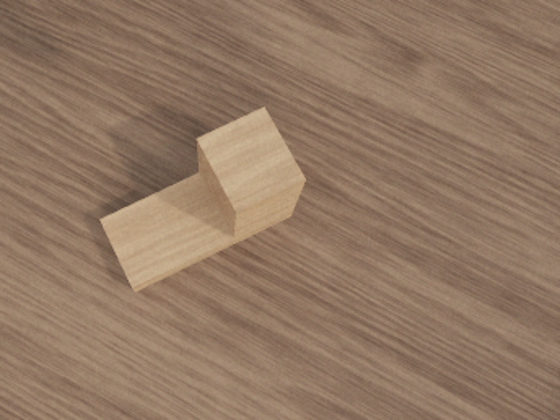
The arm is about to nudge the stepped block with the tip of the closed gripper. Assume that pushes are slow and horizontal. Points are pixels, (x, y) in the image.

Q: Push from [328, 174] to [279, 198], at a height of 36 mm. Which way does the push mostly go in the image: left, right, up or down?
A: left

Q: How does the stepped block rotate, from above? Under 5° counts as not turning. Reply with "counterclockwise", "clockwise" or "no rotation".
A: clockwise
